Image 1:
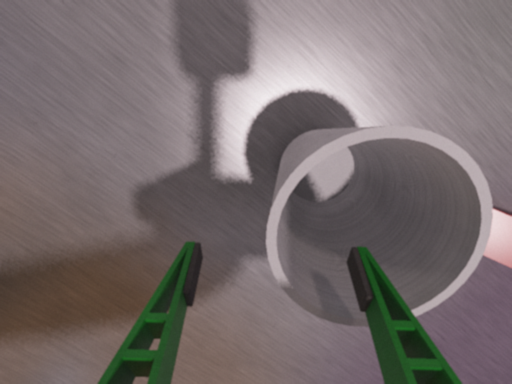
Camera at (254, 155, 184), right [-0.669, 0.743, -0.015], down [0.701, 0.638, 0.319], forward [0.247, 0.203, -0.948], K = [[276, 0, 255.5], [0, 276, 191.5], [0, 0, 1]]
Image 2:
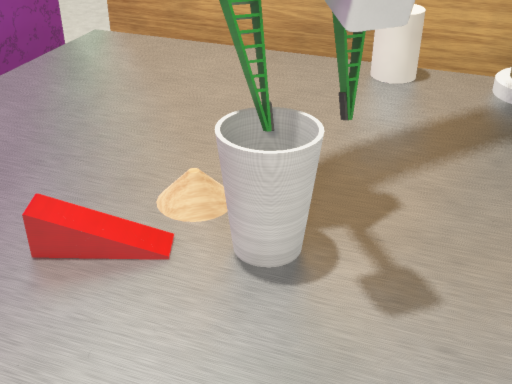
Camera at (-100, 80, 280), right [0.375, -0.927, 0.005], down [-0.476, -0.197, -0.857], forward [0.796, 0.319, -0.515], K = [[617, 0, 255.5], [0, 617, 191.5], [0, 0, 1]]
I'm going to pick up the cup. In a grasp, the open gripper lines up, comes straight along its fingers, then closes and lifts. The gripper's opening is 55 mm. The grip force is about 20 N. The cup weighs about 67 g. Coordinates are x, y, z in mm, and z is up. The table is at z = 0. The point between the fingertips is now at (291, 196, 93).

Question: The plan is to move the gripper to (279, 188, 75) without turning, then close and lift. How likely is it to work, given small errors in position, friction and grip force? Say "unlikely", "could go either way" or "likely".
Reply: likely

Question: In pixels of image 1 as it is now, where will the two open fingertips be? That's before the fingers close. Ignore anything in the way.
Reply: (213, 199) and (343, 202)

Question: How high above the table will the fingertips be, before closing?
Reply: 75 mm

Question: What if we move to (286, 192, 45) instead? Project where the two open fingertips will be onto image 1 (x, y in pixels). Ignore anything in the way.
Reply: (219, 192) and (323, 195)

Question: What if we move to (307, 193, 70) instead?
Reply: (185, 242) and (303, 245)
